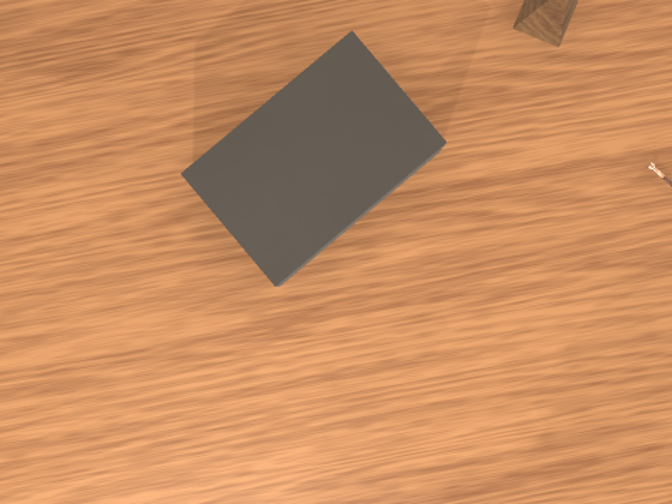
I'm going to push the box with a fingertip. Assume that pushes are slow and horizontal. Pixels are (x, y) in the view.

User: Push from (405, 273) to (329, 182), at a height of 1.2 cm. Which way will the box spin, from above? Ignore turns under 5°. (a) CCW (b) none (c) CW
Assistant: b
